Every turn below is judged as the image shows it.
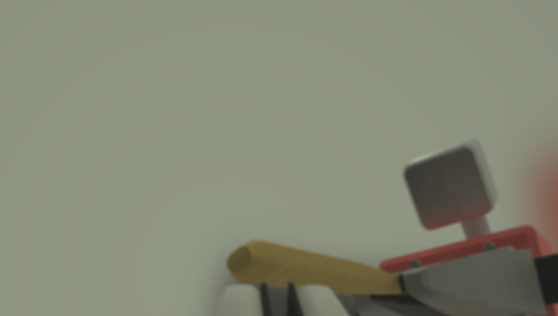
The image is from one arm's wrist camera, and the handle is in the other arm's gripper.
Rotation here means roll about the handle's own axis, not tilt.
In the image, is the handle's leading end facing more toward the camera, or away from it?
Toward
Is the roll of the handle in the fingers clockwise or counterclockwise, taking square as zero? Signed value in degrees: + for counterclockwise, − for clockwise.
21
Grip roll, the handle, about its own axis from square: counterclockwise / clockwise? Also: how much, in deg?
21° counterclockwise
